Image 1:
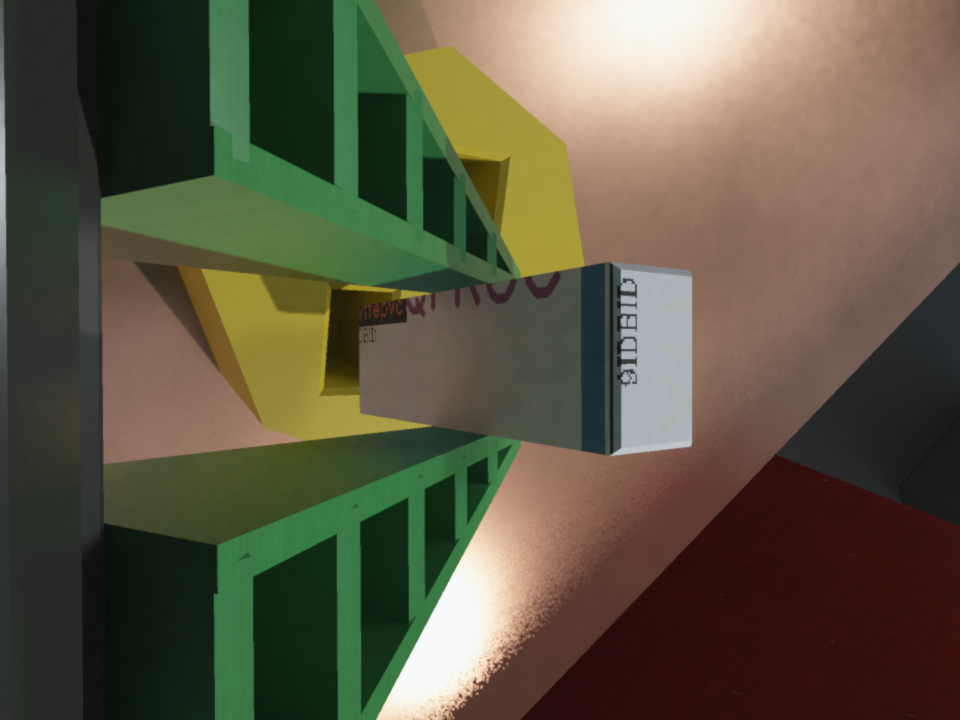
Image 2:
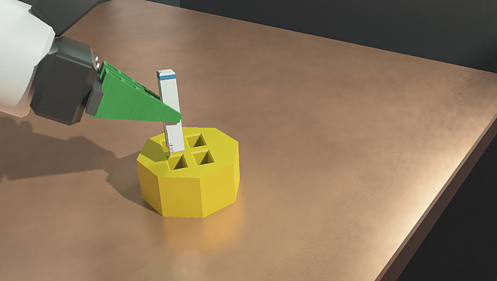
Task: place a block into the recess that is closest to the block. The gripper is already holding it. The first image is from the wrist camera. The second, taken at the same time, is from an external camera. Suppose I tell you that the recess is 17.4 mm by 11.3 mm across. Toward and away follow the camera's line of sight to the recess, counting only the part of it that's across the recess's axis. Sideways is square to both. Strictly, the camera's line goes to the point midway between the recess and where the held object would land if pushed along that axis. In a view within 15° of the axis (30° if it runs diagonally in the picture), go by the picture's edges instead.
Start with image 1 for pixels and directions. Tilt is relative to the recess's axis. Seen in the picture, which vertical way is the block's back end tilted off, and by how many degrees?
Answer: Up, 12°
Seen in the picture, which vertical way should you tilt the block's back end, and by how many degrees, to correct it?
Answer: Down, 12°
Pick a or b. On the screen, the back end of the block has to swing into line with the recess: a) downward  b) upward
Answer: a
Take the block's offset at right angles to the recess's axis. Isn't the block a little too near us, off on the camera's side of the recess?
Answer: No
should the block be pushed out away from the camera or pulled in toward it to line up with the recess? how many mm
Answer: pulled in toward the camera, 1 mm
